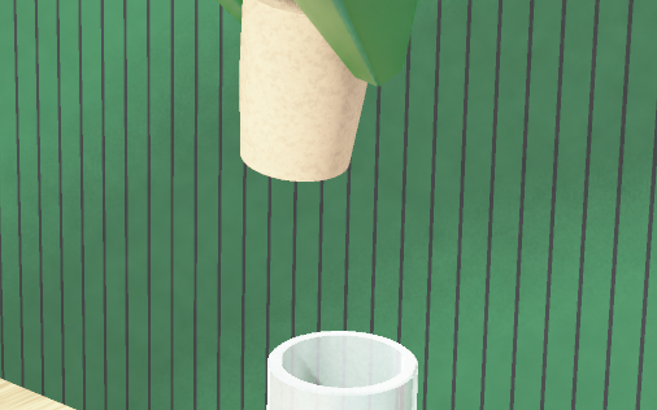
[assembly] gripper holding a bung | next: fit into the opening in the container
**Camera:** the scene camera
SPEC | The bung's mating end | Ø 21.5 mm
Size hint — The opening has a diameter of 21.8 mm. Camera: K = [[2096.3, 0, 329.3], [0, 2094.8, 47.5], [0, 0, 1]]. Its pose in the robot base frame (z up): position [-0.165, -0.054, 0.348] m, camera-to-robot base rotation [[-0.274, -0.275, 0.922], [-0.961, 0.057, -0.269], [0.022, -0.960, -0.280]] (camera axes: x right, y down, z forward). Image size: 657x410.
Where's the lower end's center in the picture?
(294, 157)

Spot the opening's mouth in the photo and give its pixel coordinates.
(342, 360)

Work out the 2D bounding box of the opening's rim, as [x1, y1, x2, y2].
[280, 335, 404, 387]

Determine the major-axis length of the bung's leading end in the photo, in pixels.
109

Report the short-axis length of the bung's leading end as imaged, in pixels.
47

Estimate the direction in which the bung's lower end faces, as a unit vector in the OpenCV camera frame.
[-0.10, 0.92, 0.38]

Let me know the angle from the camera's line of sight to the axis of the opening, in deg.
65

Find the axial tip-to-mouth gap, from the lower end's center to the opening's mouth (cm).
3.77

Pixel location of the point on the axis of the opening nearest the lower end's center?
(348, 156)

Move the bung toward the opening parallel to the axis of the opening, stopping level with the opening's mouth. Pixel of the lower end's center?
(291, 361)

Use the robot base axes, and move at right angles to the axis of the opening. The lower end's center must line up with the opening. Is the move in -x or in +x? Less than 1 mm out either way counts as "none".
-x

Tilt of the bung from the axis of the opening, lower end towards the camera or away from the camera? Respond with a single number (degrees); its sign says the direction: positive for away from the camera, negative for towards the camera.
6

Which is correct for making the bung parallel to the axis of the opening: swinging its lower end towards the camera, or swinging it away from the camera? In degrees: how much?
6 degrees towards

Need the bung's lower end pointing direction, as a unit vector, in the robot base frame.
[0.13, 0.05, -0.99]

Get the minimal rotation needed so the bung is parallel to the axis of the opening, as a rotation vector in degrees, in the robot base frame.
[-3, 7, 0]

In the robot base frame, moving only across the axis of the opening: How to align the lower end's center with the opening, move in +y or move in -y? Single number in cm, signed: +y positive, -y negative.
-0.89

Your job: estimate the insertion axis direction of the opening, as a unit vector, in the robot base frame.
[0.00, 0.00, -1.00]

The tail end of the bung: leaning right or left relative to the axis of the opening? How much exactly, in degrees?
5 degrees right

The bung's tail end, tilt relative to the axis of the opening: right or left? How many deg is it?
5 degrees right
